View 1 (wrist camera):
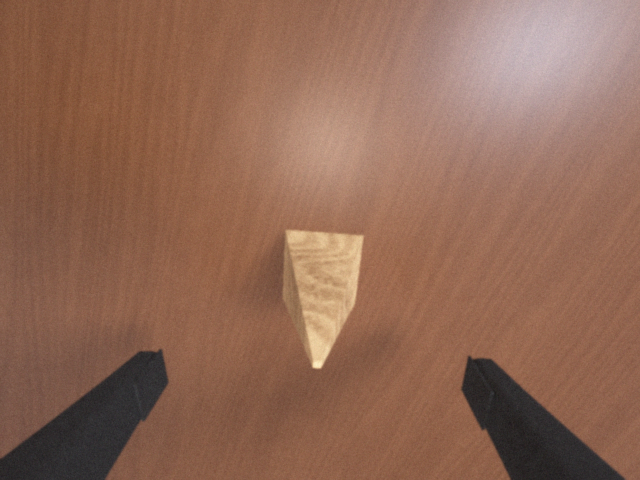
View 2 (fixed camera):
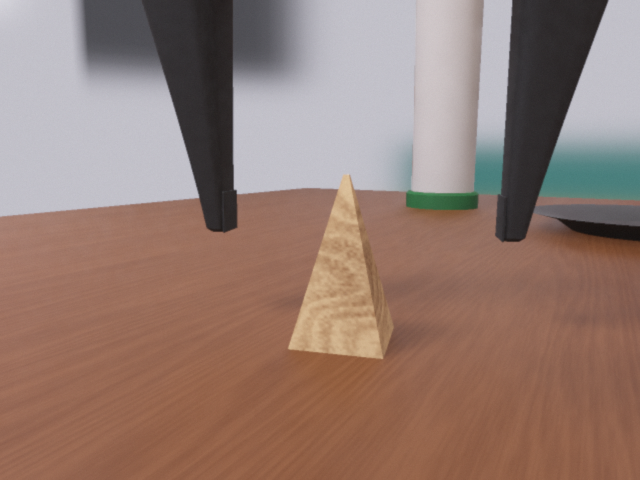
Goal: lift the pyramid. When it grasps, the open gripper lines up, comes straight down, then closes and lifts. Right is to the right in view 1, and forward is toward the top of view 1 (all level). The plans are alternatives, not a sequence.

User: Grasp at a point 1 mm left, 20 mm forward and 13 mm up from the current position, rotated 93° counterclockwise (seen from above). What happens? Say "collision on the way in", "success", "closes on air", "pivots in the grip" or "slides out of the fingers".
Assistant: success

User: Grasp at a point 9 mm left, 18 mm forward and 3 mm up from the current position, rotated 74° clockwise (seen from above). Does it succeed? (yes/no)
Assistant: no

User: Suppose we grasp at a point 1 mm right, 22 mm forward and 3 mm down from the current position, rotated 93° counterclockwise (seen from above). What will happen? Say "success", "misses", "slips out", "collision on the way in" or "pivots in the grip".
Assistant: success

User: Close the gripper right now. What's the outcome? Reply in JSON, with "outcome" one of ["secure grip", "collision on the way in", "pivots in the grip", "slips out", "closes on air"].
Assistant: {"outcome": "closes on air"}

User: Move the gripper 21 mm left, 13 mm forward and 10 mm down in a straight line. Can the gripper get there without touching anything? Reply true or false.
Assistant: true

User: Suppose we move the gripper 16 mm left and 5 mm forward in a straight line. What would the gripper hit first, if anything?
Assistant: Nothing

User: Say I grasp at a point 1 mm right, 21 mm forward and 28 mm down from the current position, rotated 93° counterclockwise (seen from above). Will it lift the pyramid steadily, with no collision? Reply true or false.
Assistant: true

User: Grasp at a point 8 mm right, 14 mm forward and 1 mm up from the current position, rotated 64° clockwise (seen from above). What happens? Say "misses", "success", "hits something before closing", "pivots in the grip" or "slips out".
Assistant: success

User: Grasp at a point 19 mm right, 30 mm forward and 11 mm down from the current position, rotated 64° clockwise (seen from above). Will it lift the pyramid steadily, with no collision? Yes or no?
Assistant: No

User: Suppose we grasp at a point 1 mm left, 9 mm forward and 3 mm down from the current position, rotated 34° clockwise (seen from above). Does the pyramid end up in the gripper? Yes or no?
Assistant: No

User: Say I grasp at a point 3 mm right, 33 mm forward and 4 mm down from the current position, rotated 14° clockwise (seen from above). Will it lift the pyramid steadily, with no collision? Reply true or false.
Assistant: true

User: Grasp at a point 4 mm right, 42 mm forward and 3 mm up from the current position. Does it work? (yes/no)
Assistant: no

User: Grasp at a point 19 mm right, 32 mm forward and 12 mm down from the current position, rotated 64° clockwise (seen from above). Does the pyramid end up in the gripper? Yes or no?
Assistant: No

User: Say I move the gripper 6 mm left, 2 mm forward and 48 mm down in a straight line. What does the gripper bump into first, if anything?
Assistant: The table
